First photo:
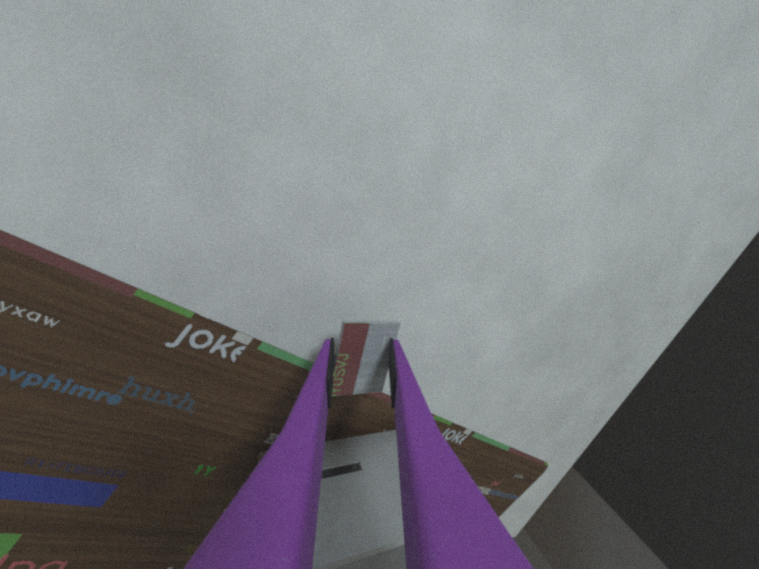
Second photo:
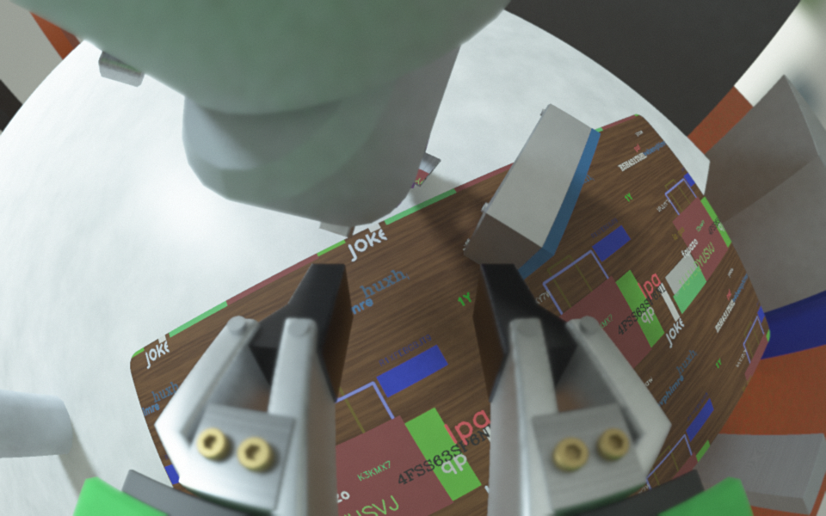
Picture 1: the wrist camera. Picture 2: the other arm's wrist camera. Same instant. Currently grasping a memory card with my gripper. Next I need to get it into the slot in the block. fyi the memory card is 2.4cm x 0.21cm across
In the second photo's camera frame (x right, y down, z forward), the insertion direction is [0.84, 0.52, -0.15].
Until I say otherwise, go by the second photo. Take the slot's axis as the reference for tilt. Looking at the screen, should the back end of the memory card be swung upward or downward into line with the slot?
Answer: upward
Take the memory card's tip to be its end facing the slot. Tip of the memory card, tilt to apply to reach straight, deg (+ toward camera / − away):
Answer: -7°
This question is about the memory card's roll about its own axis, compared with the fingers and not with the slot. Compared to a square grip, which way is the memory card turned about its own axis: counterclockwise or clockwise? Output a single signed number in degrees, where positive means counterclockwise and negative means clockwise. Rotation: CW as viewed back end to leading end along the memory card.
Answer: 24
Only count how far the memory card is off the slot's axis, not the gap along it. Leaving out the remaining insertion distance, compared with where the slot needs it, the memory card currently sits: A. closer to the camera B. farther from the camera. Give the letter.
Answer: B
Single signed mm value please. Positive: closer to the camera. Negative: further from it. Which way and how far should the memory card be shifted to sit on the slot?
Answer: 3.7
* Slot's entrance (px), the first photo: (333, 471)
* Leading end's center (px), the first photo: (355, 392)
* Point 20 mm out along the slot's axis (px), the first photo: (343, 438)
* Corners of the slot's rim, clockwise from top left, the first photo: (303, 473), (358, 461), (361, 469), (306, 481)
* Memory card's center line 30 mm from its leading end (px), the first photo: (371, 326)
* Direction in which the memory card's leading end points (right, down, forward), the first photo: [-0.22, 0.93, 0.30]
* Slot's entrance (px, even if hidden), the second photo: (491, 205)
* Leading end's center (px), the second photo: (430, 172)
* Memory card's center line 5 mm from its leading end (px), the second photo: (424, 169)
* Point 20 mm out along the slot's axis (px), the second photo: (461, 188)
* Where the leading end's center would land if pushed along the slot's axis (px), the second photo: (490, 206)
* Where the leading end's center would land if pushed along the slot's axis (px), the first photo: (333, 463)
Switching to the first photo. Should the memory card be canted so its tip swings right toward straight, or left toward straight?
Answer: Left
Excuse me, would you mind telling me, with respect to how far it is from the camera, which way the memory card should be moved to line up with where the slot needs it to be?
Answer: Nearer the camera
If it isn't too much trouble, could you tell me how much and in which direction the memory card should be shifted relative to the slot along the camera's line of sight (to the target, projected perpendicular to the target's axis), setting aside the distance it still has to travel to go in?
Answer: 3.7 mm toward the camera
